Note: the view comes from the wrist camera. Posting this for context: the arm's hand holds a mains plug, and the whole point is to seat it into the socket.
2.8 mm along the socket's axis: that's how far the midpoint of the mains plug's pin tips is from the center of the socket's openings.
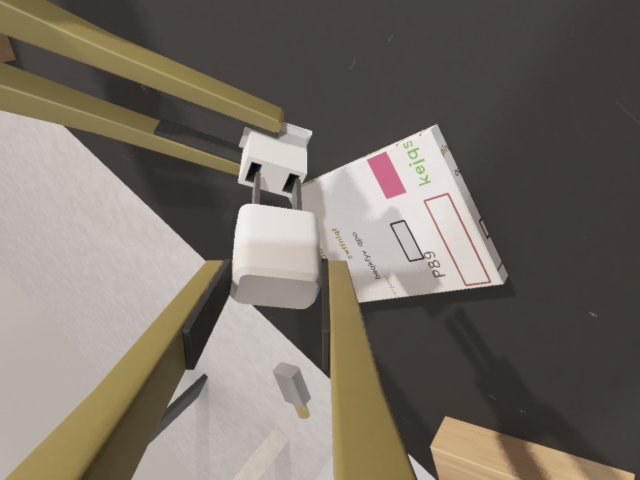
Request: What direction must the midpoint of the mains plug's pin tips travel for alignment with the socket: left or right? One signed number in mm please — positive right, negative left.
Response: -1
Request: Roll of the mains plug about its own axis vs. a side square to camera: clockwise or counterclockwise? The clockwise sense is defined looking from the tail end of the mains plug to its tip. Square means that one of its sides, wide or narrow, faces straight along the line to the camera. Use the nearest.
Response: Clockwise
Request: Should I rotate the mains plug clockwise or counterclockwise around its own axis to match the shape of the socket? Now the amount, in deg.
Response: Clockwise, 7.1 degrees
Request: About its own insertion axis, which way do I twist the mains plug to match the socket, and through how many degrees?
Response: Clockwise, through 7.1 degrees.
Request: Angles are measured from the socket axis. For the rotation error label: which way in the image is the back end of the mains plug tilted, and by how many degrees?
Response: Right, 2.2°
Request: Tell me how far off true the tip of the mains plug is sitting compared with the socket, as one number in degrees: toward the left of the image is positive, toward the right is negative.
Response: 2.2°
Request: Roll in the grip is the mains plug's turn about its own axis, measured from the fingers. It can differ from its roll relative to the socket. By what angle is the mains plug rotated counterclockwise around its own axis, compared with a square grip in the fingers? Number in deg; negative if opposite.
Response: -15.4
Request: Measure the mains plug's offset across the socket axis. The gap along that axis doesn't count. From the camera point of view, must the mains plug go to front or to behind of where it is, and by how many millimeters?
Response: To behind, 1 mm
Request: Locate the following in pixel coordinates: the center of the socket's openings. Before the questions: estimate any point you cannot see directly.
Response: (272, 178)
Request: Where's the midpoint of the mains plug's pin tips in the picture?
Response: (276, 182)
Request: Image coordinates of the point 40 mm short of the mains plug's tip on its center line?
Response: (276, 284)
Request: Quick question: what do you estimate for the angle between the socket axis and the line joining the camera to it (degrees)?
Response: 40.1 degrees
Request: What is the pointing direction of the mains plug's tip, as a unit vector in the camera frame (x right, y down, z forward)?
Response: [-0.06, -0.74, 0.67]
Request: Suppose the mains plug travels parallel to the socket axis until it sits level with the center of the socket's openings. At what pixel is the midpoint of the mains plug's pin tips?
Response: (277, 176)
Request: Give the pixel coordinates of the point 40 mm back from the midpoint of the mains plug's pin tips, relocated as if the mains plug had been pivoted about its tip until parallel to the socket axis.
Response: (270, 283)
